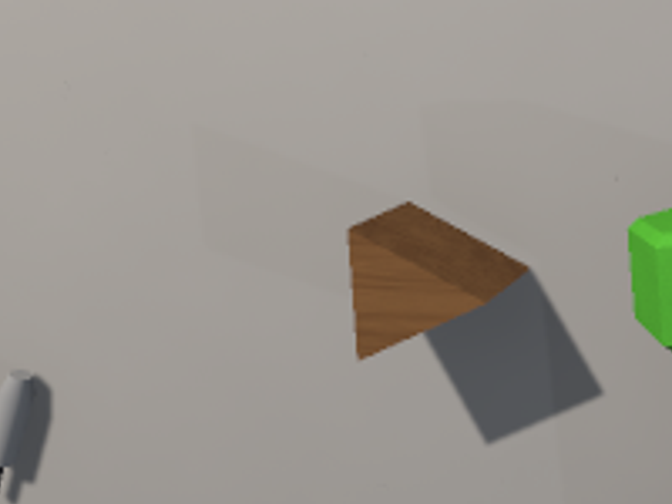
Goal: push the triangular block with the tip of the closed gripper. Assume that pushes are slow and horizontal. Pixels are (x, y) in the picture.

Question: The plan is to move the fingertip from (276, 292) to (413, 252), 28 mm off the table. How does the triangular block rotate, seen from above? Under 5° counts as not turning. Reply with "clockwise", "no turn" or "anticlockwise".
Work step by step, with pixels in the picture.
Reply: In the picture, it goes mostly right.
The center of mass is at (426, 280). Projected to the push's height, it's at (412, 288).
The push's line passes above the center of mass.
Pushing right, above the center of mass, turns it clockwise.
Answer: clockwise
